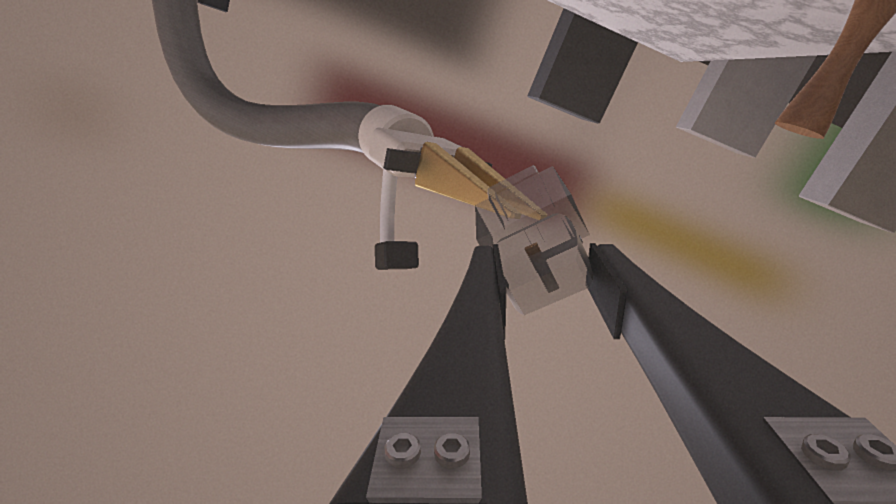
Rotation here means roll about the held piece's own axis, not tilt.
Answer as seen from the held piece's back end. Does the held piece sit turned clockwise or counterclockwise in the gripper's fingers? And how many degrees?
Counterclockwise, 27.3 degrees
